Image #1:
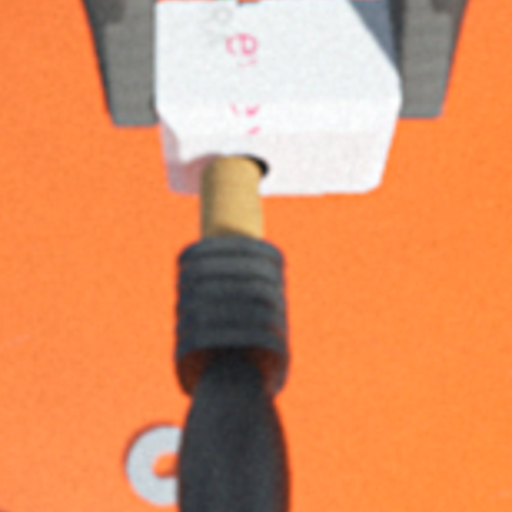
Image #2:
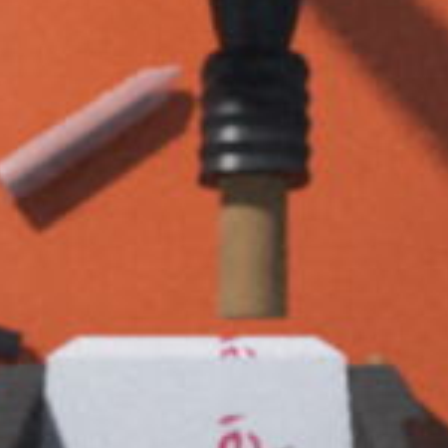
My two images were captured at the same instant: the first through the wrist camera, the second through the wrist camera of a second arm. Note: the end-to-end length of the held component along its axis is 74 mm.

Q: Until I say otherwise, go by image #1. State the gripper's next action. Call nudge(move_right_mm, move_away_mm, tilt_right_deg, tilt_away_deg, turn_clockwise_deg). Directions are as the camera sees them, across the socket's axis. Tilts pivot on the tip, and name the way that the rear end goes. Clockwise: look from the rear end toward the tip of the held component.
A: nudge(1.1, 3.2, 1, 12, 0)
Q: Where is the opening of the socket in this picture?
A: [239, 170]
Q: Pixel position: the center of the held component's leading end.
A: [229, 177]
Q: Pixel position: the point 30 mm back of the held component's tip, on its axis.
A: [232, 419]
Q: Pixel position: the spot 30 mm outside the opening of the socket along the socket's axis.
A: [250, 426]
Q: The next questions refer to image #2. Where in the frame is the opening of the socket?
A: [239, 355]
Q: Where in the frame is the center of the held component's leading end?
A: [252, 318]
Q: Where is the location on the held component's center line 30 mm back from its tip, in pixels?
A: [254, 24]
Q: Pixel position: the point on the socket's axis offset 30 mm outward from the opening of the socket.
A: [234, 89]
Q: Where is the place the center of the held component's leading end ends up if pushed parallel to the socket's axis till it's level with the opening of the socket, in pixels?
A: [253, 347]
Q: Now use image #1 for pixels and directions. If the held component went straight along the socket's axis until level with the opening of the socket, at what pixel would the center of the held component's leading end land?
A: [228, 154]
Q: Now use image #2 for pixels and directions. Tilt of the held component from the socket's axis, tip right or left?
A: Left
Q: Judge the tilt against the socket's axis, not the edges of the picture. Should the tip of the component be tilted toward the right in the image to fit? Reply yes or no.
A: yes
